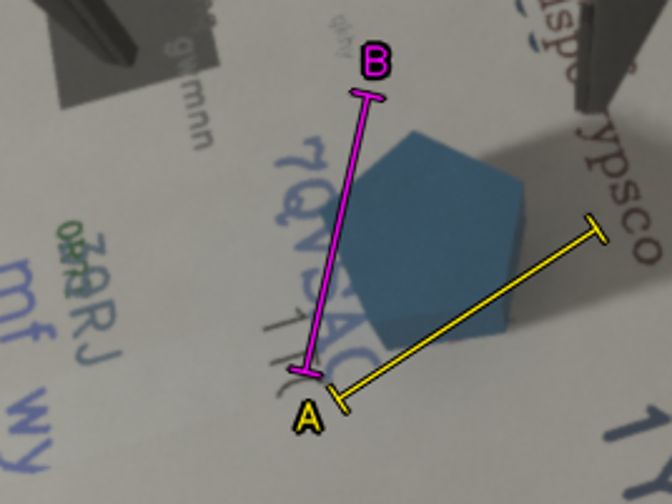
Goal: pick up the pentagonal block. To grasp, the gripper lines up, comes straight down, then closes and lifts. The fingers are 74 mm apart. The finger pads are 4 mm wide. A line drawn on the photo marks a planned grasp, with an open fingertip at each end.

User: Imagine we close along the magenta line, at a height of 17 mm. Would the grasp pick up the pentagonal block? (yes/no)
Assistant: no
